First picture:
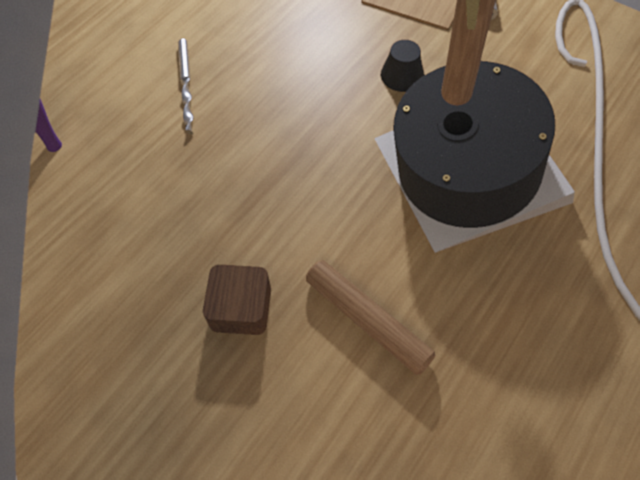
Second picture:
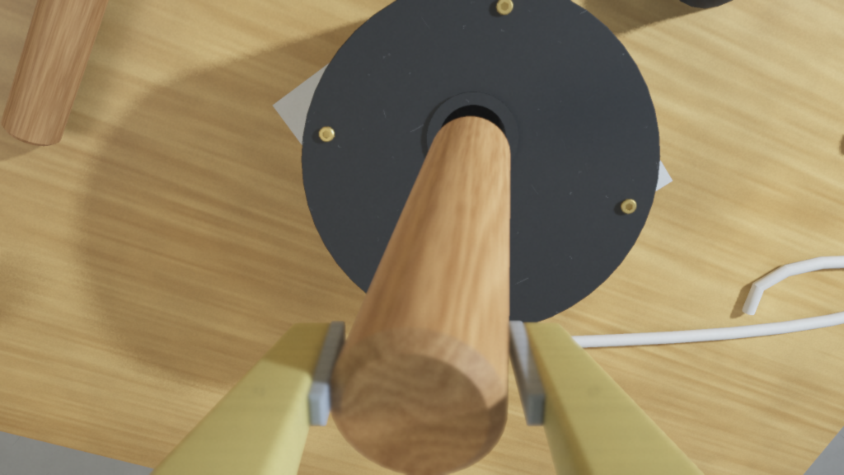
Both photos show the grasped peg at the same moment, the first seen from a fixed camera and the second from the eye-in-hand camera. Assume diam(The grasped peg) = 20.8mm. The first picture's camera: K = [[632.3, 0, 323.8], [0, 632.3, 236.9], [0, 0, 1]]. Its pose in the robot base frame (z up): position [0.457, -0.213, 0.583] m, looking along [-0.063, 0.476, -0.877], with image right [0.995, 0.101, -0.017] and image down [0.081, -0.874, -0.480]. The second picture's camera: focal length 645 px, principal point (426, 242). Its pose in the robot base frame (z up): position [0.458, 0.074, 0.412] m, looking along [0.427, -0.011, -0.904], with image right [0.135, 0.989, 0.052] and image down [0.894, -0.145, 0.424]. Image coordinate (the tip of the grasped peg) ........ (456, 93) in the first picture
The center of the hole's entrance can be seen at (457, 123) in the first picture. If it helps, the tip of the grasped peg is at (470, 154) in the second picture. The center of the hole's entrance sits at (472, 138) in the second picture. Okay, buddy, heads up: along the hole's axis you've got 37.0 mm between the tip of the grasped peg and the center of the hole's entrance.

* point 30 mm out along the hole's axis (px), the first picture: (458, 98)
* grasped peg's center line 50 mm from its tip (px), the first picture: (465, 48)
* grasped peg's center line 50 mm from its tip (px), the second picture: (455, 224)
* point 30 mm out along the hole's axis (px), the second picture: (475, 154)
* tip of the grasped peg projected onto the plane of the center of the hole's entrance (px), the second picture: (467, 134)
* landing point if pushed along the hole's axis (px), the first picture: (455, 124)
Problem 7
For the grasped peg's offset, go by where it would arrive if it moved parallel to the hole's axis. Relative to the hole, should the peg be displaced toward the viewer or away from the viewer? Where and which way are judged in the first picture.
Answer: Away from the viewer
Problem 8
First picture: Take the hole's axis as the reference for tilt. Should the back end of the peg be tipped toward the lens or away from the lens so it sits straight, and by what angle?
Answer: Away from the lens, 5°
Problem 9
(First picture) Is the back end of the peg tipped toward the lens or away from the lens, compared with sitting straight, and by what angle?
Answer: Toward the lens, 5°
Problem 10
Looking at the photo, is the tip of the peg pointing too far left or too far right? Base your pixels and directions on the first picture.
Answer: It's pointing too far left.
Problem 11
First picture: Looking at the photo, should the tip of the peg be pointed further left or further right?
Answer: It should be pointed further right.
